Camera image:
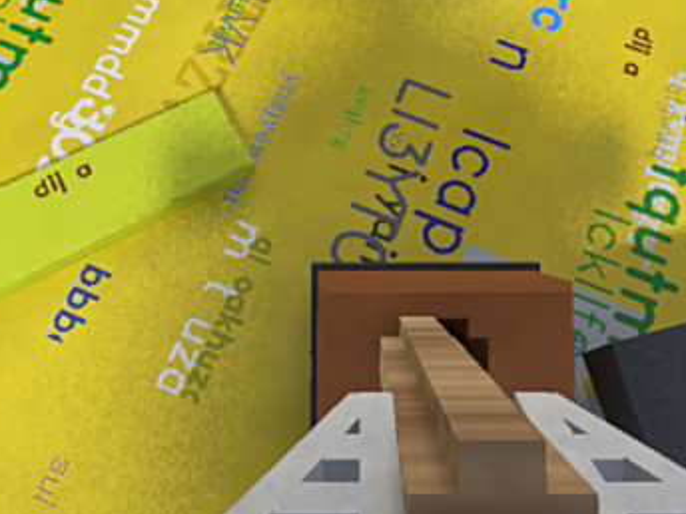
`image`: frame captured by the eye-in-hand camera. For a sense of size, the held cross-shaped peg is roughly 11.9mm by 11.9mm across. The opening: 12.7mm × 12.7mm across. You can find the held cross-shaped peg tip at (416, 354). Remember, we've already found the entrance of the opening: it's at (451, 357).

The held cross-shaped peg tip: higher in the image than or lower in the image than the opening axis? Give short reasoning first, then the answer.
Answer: Tip at (416, 354), opening at (451, 357)
Gap along the axis ≈ 2.2 mm
Pushed straight in, it lands at (414, 351)
Its miss has a component of 6.5 px up in the image
Scale that way ≈ 6.16 px/mm
Offset = 6.5 / 6.16 = 1.1 mm
So: higher

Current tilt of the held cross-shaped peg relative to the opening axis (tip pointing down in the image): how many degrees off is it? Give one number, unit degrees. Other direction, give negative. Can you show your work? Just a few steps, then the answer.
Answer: Tip at (416, 354)
50 mm back along its center line: (456, 438)
If it were straight, that would be at (484, 457)
The difference has a component of 19.2 px up in the image
At about 11.04 px/mm, that's 19.2 / 11.04 = 1.7 mm
Its back end leans asin(1.7 / 50) = 2° that way, so its tip points down in the image
So: +2

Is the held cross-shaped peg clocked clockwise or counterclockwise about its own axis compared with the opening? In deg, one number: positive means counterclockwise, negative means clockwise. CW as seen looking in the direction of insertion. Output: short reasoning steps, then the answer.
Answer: Across its tip, its midline runs from (380, 354) to (453, 354)
Matched to the opening, that would run from (380, 354) to (453, 354)
So it's rolled about 0°
So: 0

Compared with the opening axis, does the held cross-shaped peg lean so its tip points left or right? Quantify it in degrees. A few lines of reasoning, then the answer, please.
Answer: Tip at (416, 354)
50 mm back along its center line: (456, 438)
If it were straight, that would be at (484, 457)
The difference has a component of 27.6 px left
At about 10.54 px/mm, that's 27.6 / 10.54 = 2.6 mm
Its back end leans asin(2.6 / 50) = 3° that way, so its tip points right
So: 3° right
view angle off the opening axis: 15°
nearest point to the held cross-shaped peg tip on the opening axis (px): (453, 360)
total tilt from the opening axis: 4°
